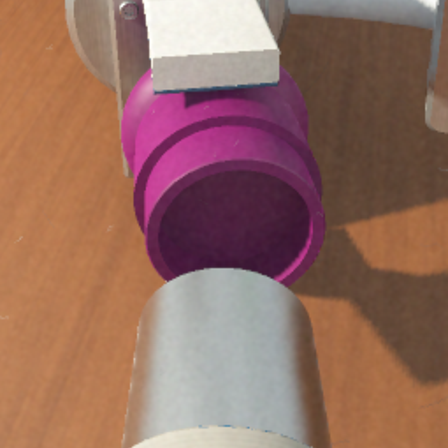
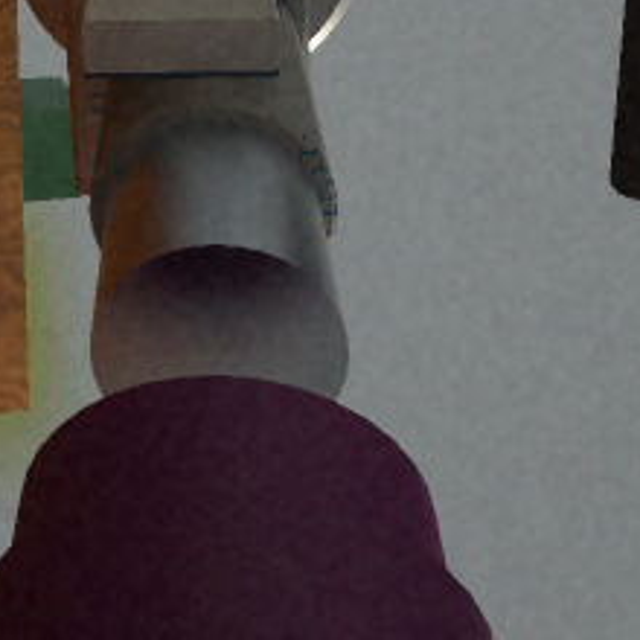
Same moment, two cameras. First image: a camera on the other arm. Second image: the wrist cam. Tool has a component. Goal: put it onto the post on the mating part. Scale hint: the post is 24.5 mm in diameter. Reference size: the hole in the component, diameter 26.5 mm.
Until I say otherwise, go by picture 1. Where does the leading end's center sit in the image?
(235,235)
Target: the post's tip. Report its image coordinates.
(224,334)
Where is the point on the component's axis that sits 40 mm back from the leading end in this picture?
(212,120)
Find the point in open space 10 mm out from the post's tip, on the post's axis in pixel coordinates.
(224,281)
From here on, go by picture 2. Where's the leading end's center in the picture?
(224,524)
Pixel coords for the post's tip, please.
(218,355)
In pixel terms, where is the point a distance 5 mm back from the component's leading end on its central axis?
(224,590)
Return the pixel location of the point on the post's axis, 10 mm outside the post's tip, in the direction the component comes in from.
(221,438)
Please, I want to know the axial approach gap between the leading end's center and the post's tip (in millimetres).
20 mm
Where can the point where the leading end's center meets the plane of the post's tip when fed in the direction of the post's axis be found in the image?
(217,337)
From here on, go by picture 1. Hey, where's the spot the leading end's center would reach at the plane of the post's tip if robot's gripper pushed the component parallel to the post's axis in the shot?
(239,334)
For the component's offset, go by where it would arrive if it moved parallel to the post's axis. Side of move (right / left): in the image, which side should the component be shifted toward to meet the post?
Left
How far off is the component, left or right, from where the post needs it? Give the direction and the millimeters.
2 mm right
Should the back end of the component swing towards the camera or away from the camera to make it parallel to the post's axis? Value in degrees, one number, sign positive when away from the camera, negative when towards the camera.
-1.4
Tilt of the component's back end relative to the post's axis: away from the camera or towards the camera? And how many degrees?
away, 1.4 degrees
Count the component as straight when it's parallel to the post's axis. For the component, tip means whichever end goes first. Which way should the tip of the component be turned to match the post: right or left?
Left
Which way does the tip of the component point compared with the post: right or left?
Right
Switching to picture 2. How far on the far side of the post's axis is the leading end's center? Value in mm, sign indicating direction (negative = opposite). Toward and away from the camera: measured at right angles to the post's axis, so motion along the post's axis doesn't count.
-2
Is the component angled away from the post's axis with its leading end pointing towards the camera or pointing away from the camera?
towards
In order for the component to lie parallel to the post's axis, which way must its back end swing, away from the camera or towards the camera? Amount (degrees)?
towards, 6.1 degrees
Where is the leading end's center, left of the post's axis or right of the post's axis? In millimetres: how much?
0 mm
